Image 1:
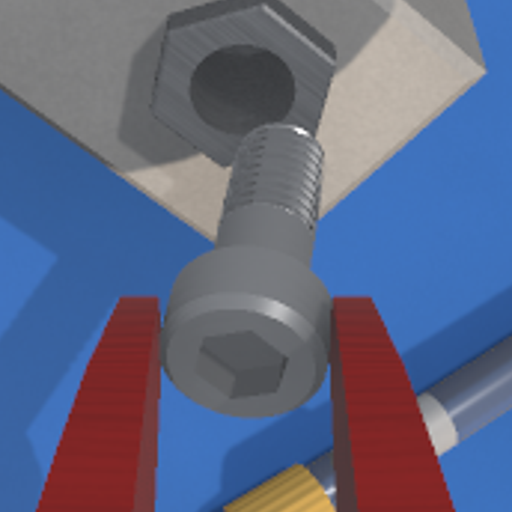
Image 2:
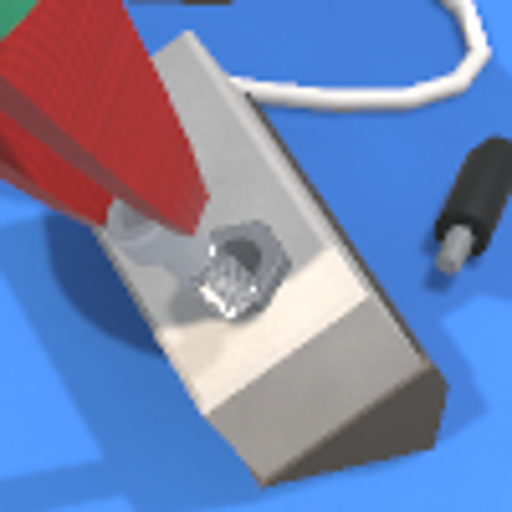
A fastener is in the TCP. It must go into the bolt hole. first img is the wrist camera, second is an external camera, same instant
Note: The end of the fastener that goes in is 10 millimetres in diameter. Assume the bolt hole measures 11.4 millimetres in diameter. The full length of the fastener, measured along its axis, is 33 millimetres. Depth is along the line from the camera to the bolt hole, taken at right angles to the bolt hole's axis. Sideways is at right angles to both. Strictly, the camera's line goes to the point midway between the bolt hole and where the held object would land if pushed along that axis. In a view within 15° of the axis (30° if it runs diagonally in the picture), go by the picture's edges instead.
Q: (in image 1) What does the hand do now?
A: Swing the fastener's tail end 8 degrees right, pivoting on its tip. Move the fastener 4.1 mm left and 7.6 mm towards the camera. Then slide it straight in.
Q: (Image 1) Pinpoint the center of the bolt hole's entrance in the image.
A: [242, 90]
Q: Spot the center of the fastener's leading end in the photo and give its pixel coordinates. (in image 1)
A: [281, 158]
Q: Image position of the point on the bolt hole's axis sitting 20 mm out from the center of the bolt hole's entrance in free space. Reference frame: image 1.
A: [242, 200]
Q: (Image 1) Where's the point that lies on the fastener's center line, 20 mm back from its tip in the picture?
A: [258, 275]
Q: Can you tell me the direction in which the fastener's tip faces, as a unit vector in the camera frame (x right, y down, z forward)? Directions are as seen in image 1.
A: [0.13, -0.52, 0.84]
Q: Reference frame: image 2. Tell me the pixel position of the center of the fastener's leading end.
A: [235, 295]
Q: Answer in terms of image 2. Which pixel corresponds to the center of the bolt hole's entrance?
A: [233, 263]
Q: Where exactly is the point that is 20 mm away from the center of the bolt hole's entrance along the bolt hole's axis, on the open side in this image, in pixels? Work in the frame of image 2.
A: [187, 210]
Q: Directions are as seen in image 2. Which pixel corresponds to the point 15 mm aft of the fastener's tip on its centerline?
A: [191, 256]
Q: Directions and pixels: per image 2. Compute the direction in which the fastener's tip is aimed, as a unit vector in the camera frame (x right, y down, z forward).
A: [0.57, 0.49, 0.66]
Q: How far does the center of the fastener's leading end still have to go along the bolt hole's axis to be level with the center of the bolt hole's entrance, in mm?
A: 1.8 mm
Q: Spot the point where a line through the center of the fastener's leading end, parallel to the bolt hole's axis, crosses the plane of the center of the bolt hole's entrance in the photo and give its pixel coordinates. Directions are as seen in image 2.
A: [239, 300]
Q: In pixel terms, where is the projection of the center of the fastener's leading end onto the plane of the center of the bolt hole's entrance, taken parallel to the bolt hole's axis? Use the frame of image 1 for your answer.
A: [281, 149]
